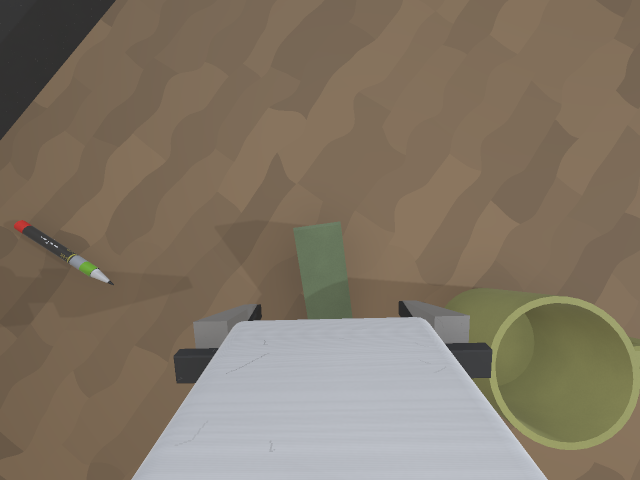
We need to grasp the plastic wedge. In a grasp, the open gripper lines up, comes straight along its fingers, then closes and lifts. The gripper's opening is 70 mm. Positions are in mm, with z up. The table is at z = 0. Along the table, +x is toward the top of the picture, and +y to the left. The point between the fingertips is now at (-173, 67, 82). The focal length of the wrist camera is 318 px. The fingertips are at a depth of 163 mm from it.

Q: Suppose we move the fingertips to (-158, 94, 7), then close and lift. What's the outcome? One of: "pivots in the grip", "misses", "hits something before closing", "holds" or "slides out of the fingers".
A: hits something before closing

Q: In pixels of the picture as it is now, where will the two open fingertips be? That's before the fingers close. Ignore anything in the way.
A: (246, 278) and (339, 276)

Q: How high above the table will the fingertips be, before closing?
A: 7 mm
